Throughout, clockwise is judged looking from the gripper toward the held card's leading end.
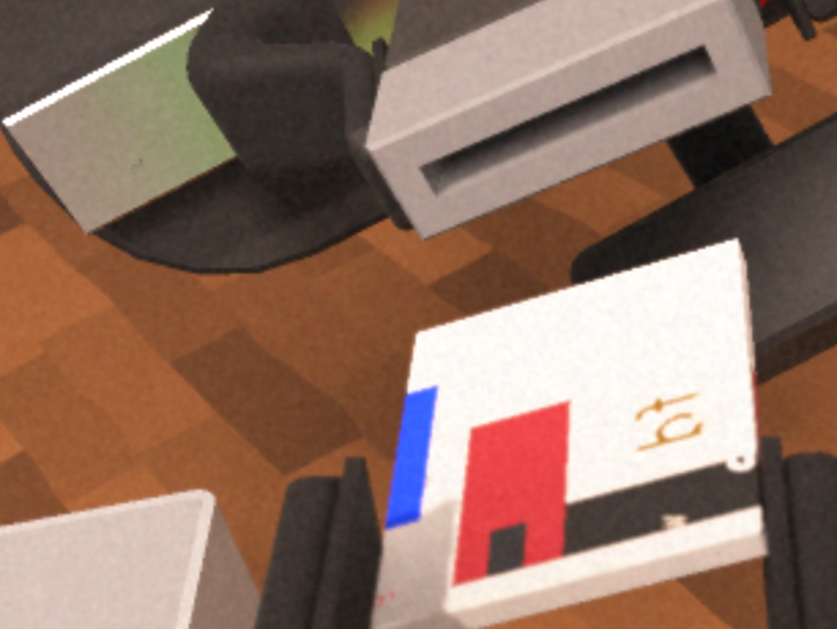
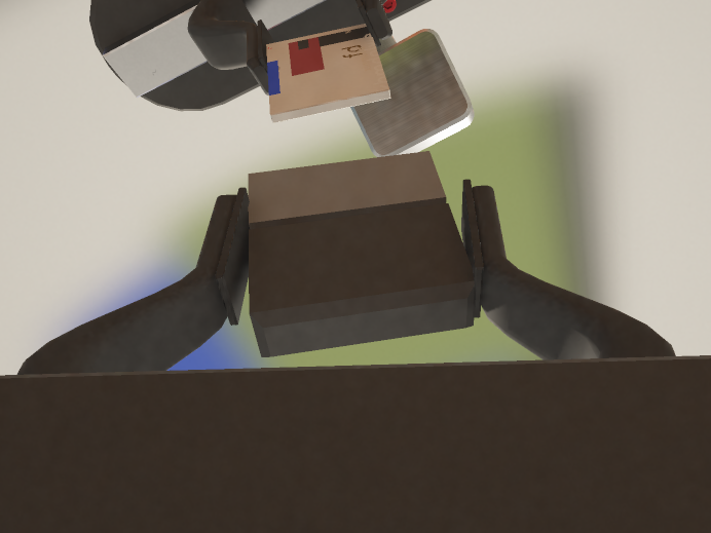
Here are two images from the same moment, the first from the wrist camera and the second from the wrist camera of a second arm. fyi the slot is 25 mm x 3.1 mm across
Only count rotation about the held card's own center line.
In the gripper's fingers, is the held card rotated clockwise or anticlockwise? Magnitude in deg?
15° anticlockwise
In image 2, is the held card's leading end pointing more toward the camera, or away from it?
Toward
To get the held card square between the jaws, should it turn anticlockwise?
No
